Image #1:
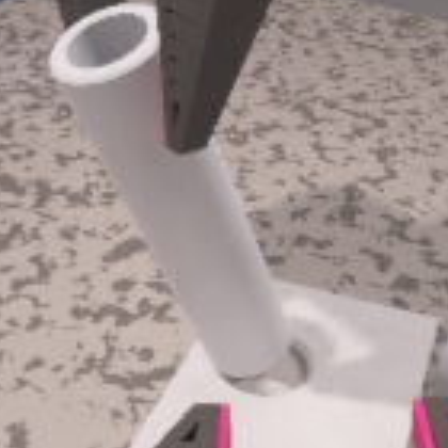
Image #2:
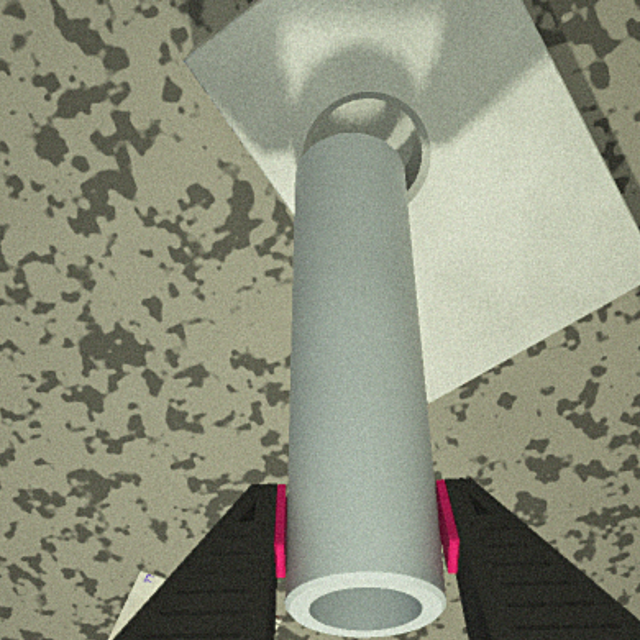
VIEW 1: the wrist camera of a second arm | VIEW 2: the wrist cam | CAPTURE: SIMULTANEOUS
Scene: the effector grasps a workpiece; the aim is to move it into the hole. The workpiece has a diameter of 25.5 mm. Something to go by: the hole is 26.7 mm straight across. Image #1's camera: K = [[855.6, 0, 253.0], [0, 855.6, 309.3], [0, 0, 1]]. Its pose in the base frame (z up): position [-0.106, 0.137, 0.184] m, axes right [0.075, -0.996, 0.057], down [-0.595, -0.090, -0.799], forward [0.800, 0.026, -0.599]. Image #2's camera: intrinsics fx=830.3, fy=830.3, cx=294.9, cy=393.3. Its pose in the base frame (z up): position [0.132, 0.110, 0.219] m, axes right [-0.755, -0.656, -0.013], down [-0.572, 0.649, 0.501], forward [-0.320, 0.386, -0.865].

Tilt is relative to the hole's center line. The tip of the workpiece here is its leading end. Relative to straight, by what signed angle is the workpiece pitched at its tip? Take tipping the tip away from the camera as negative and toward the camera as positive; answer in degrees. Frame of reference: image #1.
-15°

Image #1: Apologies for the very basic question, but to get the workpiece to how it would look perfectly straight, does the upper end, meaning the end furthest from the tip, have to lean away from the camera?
Yes

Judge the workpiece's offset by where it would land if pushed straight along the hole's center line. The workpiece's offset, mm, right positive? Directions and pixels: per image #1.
-5 mm

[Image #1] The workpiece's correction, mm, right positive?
5 mm

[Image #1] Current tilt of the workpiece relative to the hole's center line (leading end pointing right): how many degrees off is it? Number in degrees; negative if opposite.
18

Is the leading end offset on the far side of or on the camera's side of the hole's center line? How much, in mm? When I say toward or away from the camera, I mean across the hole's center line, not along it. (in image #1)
1 mm to the far side
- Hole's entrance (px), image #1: (264, 361)
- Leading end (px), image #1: (248, 340)
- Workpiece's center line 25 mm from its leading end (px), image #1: (223, 287)
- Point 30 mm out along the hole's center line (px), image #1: (271, 277)
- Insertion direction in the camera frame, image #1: [-0.06, 0.80, 0.60]
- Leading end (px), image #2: (349, 179)
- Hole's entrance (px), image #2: (366, 158)
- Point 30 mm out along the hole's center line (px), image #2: (375, 196)
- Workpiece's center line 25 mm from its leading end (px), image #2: (352, 255)
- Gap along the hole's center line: 6 mm
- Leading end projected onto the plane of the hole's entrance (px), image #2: (348, 171)
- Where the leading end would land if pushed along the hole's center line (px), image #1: (247, 357)

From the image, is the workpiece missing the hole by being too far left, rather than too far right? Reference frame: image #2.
Yes

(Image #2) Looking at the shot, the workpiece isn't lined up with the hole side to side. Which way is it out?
Left
